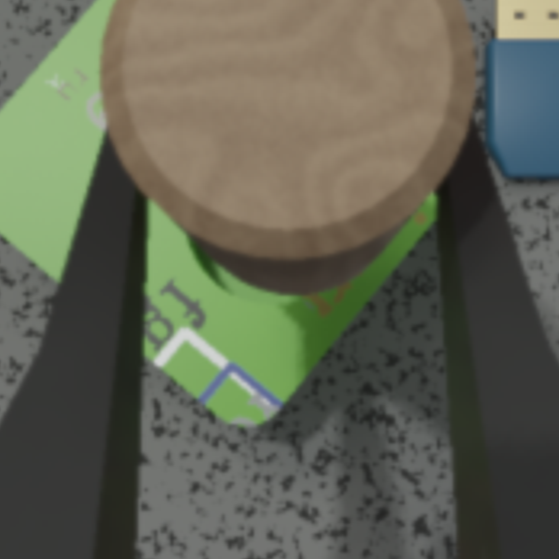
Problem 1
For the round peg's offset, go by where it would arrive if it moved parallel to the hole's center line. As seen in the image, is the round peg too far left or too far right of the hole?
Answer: Too far right
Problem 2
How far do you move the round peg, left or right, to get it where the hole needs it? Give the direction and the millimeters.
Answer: 4 mm left
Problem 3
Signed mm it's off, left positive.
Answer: -4 mm
